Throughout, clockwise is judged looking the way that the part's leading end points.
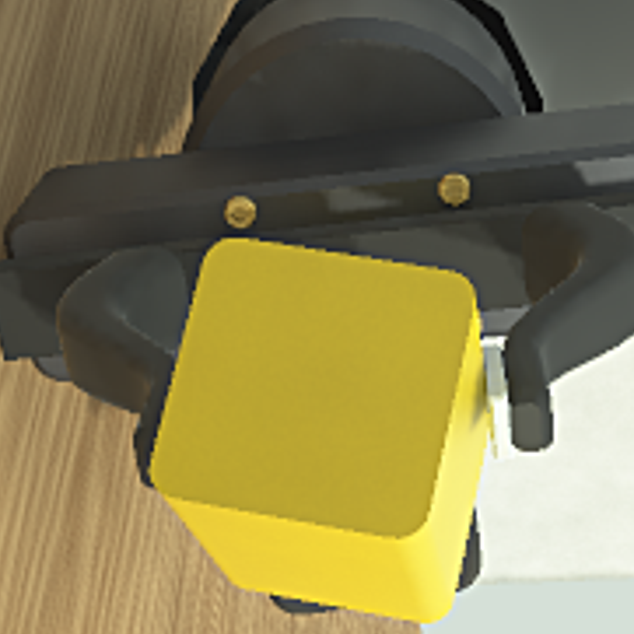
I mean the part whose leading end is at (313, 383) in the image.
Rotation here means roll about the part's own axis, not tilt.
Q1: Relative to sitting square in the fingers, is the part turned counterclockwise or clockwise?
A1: counterclockwise
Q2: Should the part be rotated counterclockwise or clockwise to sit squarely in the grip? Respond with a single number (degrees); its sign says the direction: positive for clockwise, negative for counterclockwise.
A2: 17
